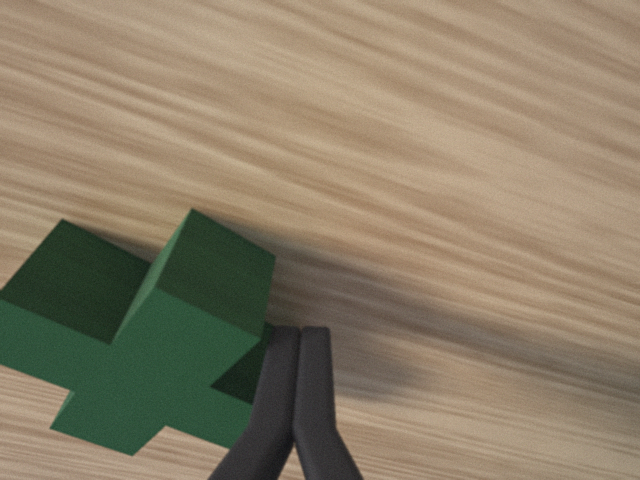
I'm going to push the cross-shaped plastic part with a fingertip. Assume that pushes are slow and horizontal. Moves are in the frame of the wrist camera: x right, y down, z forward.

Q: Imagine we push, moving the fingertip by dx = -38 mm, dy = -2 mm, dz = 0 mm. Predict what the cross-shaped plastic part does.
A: It slides, and turns counterclockwise by about 25° (seen from above).

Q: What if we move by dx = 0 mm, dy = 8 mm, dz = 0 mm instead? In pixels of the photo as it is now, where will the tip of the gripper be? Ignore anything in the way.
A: (301, 371)

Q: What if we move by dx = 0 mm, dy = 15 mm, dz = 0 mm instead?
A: (301, 394)
